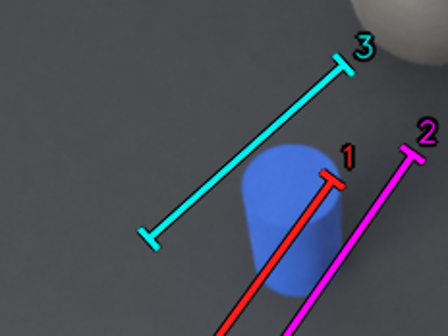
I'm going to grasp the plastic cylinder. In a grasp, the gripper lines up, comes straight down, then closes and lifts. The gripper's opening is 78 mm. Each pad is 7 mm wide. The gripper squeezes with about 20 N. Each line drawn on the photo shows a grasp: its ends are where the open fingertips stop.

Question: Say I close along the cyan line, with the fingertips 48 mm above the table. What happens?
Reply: The fingers miss it, and close on air.
